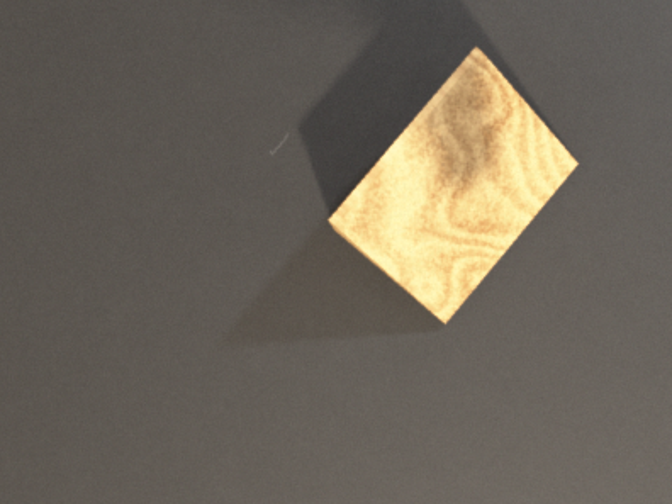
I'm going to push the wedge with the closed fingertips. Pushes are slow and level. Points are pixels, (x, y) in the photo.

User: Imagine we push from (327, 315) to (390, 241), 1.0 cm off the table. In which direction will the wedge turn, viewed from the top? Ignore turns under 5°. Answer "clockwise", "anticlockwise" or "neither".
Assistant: neither
